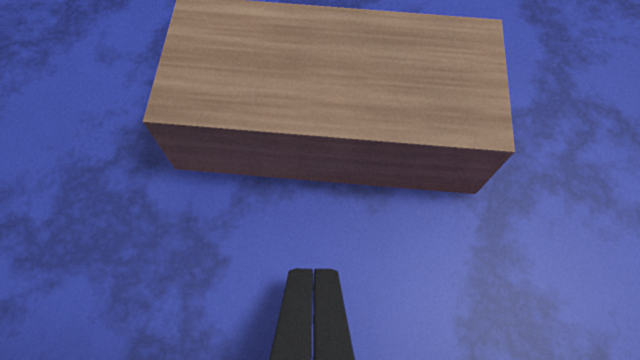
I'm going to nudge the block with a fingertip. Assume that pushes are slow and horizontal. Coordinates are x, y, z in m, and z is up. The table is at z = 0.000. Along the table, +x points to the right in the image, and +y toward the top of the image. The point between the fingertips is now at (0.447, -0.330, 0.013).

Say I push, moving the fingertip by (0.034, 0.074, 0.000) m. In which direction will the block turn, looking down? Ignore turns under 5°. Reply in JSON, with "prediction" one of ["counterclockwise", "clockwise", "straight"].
{"prediction": "counterclockwise"}

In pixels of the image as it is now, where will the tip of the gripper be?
(414, 54)

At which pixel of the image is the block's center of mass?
(331, 97)
